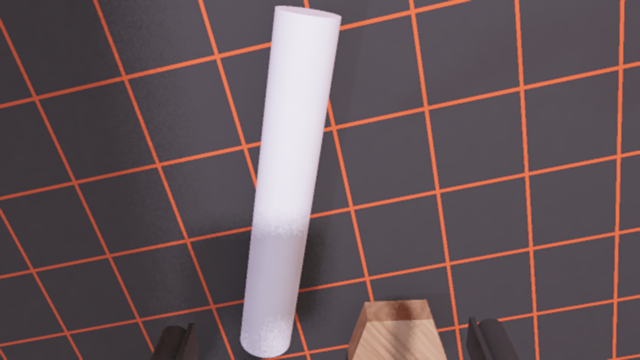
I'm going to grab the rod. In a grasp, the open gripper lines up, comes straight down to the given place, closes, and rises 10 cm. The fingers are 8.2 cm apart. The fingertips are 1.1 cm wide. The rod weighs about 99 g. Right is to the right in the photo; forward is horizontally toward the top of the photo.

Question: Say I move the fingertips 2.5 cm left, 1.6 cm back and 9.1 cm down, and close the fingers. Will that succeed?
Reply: No.
